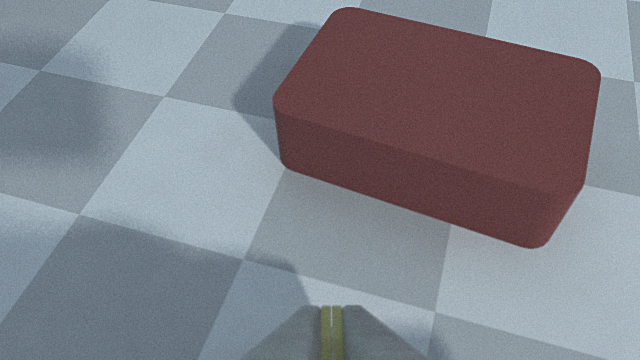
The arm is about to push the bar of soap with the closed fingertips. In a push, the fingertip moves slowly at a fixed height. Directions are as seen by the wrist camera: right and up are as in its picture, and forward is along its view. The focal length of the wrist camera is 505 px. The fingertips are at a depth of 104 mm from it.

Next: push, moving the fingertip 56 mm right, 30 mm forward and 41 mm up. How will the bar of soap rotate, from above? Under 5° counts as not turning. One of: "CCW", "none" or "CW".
CCW
